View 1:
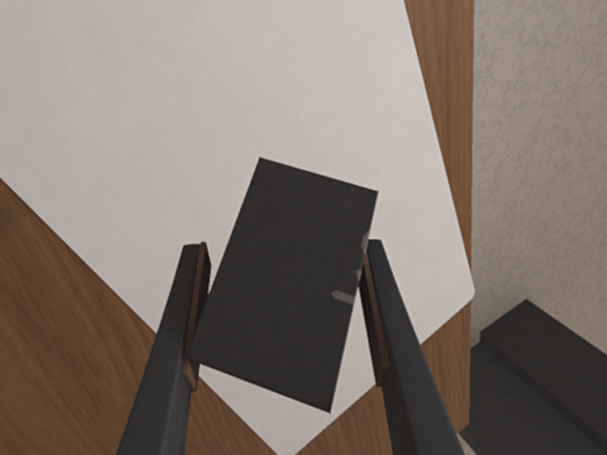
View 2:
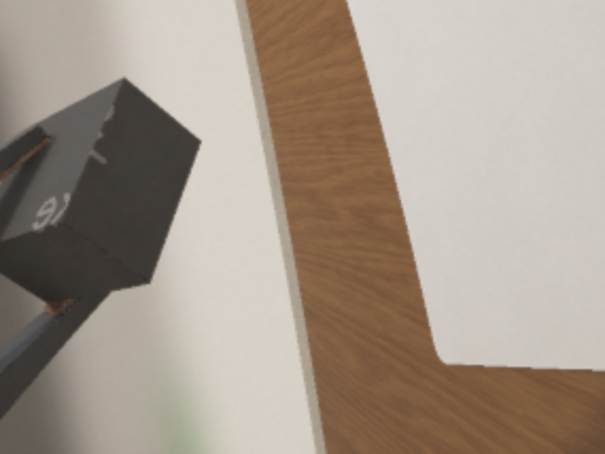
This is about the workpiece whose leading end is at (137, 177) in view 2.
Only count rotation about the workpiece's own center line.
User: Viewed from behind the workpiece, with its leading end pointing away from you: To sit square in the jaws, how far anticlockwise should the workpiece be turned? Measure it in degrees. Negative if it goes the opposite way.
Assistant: 19
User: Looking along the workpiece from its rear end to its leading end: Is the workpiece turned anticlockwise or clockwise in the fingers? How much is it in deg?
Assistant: 19° clockwise
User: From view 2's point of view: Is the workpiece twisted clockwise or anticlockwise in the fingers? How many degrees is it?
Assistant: 19° anticlockwise
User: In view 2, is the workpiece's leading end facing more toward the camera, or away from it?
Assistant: Toward
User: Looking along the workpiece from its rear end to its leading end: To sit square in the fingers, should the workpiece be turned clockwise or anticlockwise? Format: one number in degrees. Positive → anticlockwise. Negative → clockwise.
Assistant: 19
